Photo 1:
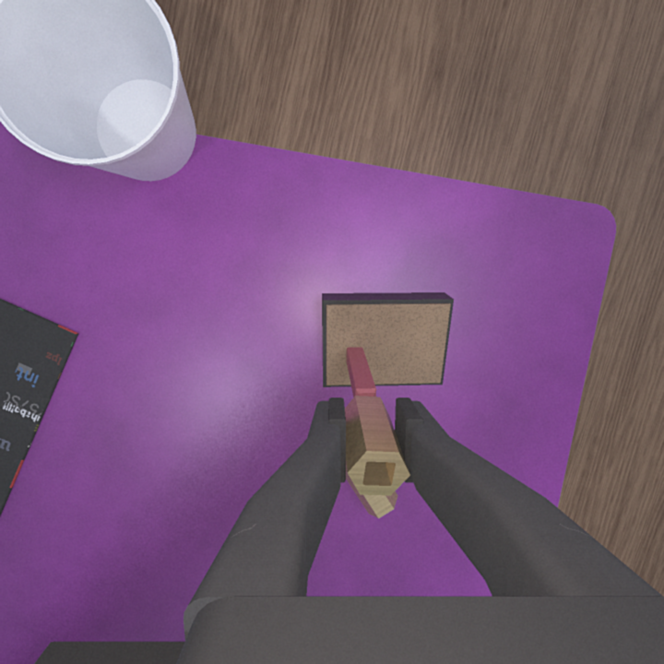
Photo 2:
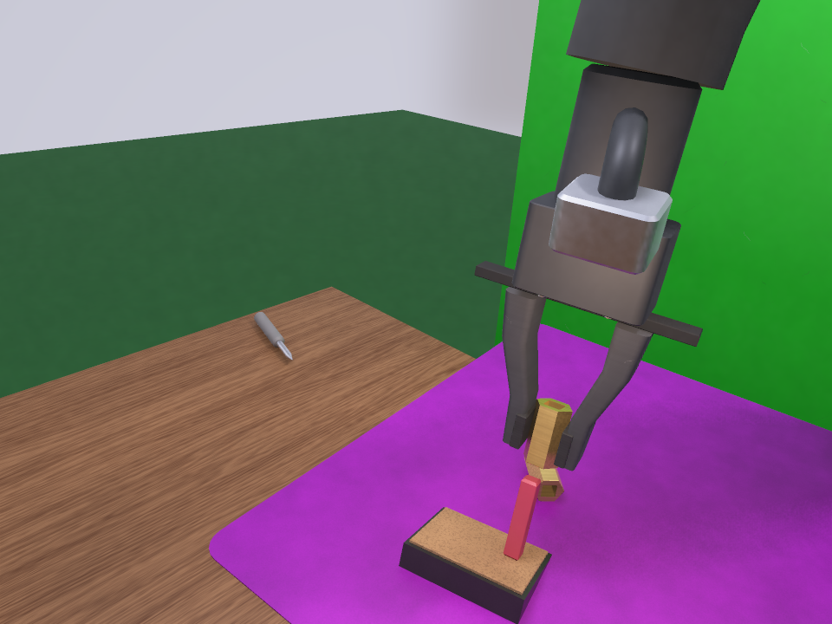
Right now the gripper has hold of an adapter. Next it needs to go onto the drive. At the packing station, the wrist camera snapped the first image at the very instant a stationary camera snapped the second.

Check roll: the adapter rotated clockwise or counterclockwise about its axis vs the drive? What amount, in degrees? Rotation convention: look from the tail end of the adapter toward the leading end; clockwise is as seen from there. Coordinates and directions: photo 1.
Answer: Clockwise, 4.8°

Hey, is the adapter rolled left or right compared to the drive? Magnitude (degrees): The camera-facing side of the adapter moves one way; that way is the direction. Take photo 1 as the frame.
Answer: Right, 4.8°
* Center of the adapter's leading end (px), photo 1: (365, 414)
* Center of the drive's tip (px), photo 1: (366, 399)
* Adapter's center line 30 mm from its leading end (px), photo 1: (377, 465)
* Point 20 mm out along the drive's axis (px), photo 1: (373, 426)
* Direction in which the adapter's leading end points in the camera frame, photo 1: [-0.05, -0.36, 0.93]
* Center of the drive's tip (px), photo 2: (531, 478)
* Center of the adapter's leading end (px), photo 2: (540, 461)
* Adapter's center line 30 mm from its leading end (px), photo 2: (552, 411)
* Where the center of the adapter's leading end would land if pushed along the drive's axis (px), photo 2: (535, 480)
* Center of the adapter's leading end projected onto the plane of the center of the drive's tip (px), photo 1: (361, 399)
